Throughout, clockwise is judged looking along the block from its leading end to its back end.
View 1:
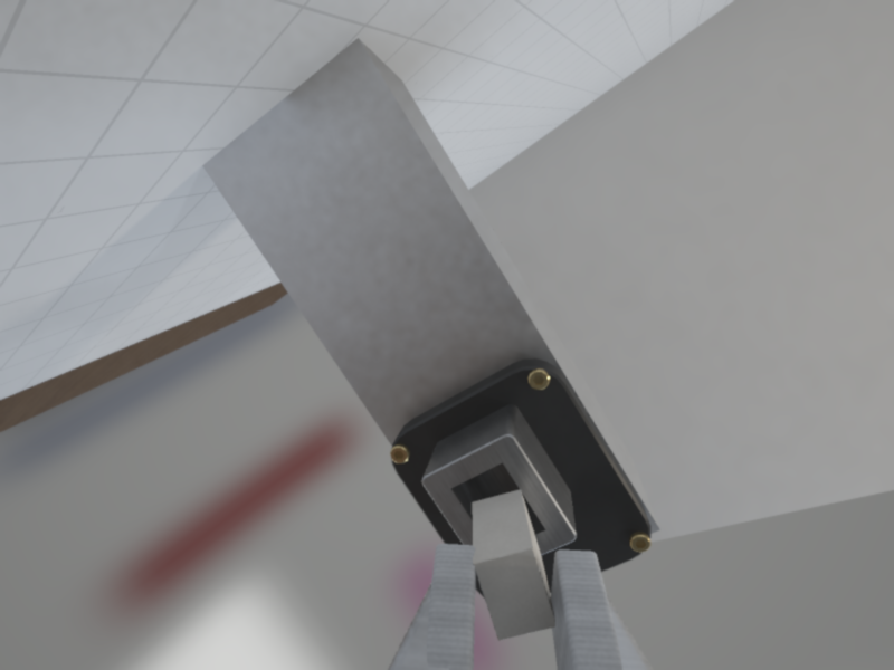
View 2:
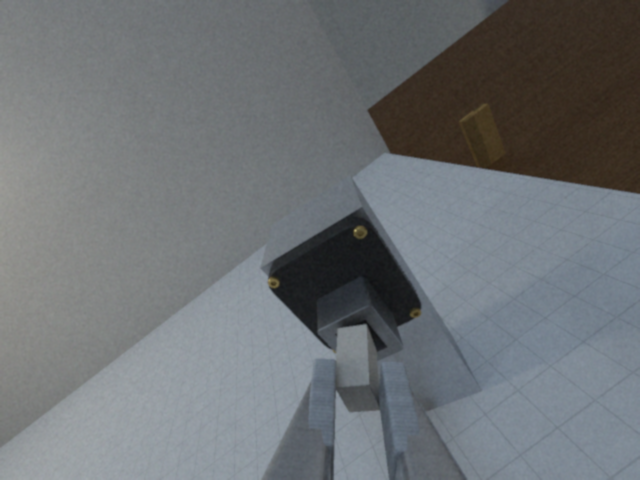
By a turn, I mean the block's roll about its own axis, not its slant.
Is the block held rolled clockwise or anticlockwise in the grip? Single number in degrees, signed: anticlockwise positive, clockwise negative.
-18
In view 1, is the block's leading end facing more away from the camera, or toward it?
Away
